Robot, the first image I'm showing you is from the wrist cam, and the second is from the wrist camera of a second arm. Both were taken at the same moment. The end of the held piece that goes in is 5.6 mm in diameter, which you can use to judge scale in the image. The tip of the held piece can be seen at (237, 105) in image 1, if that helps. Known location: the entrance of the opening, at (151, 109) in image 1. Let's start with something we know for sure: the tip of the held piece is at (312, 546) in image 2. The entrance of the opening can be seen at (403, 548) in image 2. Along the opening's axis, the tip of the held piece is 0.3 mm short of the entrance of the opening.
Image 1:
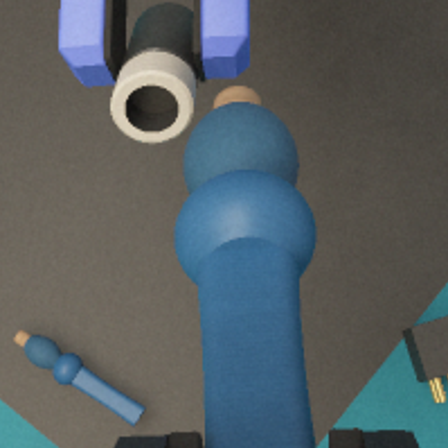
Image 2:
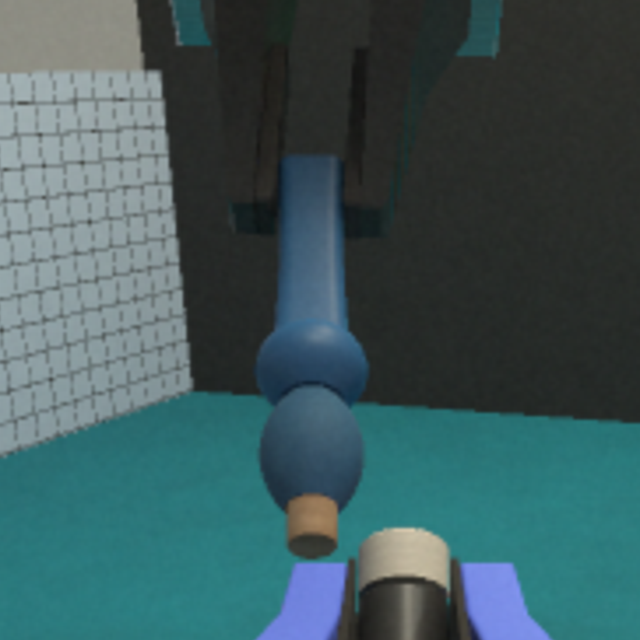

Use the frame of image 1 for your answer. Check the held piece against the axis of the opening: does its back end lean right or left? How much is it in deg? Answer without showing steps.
Right, 2.6°
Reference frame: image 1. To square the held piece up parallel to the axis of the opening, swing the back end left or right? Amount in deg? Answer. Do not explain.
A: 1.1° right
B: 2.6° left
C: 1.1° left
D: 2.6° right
B
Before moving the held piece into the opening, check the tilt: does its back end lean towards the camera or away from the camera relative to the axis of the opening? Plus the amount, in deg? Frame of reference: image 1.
Away, 2.1°
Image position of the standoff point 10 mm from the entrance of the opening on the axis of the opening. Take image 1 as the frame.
(142, 152)
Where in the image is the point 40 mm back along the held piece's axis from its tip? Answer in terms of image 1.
(253, 357)
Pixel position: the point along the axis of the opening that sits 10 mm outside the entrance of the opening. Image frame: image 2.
(403, 471)
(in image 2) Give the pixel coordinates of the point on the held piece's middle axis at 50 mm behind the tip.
(311, 217)
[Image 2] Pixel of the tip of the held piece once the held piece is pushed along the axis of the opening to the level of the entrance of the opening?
(312, 548)
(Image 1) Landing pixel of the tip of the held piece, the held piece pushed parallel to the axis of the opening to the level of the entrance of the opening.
(237, 104)
